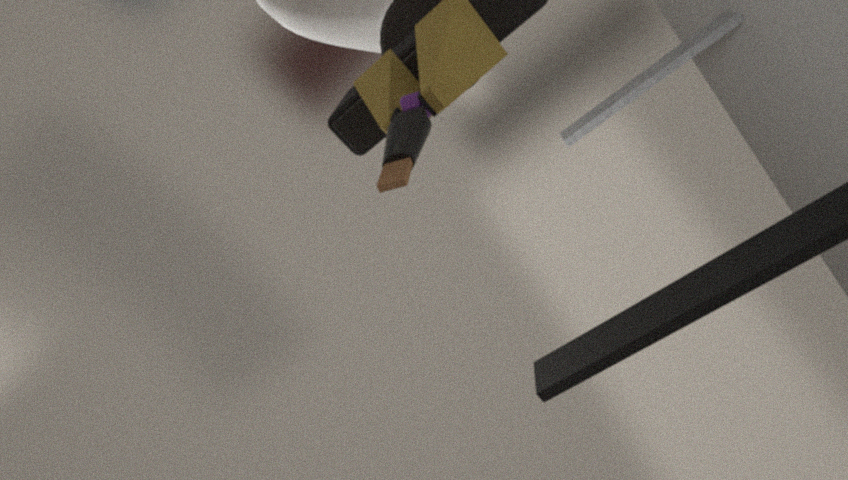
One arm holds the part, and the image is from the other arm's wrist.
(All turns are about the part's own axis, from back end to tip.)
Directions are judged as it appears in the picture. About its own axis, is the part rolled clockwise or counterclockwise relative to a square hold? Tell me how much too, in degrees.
Clockwise, 22 degrees

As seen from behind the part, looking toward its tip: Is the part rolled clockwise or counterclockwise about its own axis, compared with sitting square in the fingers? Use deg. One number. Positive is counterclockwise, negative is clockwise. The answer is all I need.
+22

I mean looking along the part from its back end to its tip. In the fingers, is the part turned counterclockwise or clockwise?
Counterclockwise

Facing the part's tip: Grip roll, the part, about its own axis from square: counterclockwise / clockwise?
Clockwise
